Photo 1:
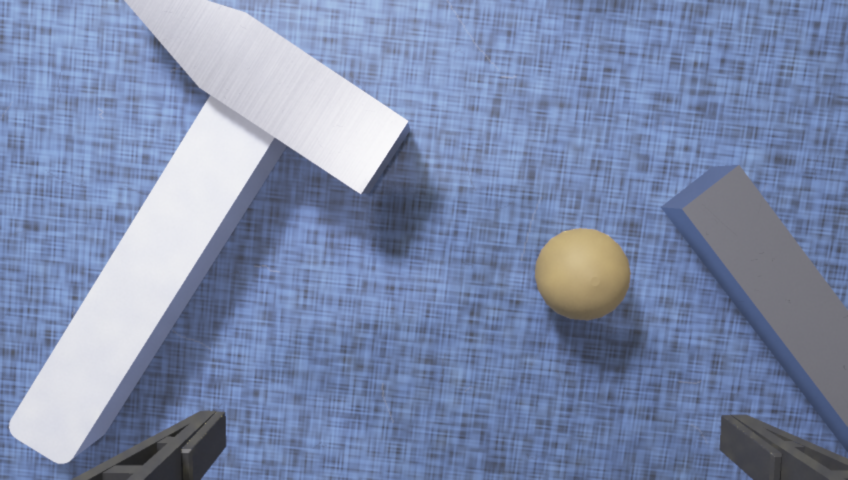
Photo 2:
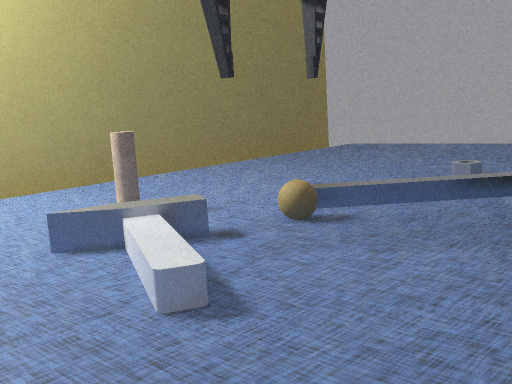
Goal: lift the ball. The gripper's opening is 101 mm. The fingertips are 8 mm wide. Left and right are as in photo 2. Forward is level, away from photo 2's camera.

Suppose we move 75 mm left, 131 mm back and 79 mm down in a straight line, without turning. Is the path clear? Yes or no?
Yes
